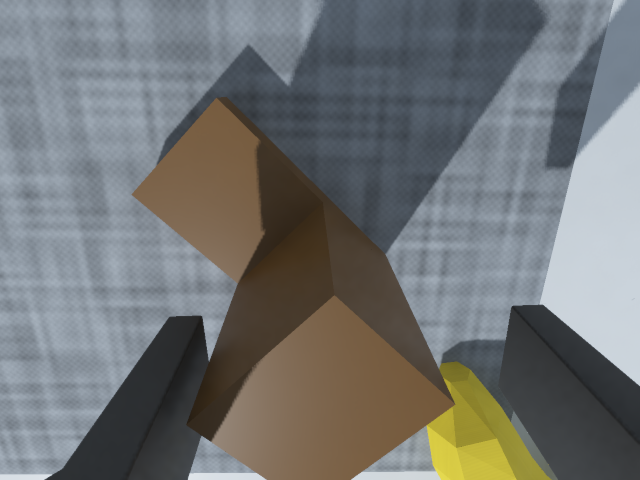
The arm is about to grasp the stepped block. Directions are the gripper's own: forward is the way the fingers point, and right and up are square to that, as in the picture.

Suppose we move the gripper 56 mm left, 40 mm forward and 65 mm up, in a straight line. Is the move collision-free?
Yes.

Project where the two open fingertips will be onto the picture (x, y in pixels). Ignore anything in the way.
[11, 77] and [273, 71]
